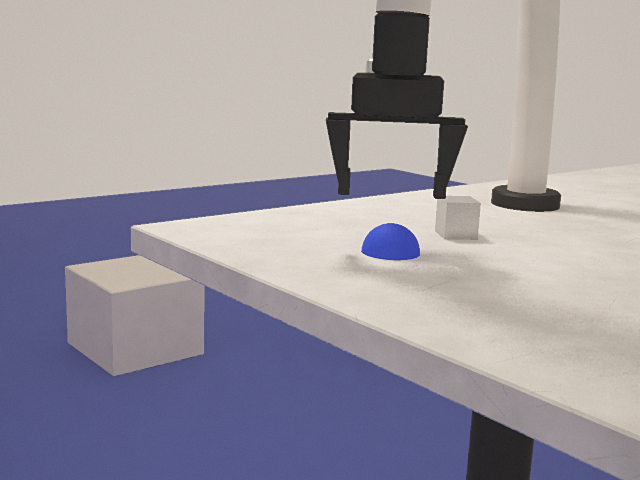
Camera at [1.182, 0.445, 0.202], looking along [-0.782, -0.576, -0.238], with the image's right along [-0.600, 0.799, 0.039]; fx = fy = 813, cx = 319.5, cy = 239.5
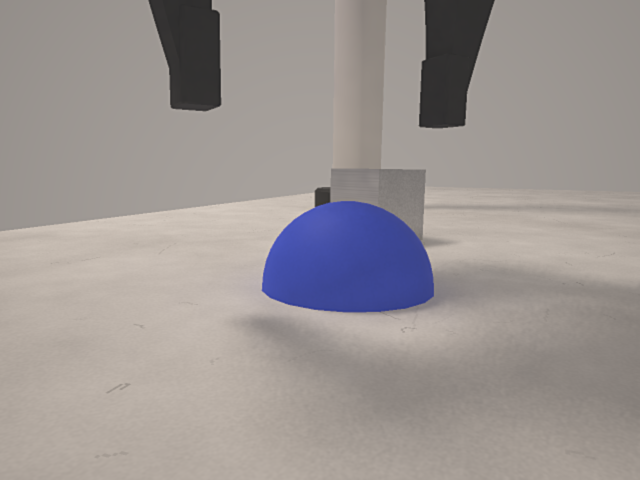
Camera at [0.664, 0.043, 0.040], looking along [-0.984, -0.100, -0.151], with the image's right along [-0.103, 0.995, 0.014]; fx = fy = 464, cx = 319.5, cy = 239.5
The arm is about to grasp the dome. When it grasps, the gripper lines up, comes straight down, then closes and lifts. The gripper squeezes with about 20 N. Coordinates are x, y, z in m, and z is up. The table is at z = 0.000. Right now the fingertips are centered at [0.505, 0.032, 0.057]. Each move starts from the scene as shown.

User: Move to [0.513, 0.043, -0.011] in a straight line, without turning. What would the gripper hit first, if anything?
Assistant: The table

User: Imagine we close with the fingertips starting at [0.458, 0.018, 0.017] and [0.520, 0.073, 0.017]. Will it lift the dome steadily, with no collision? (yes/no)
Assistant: no
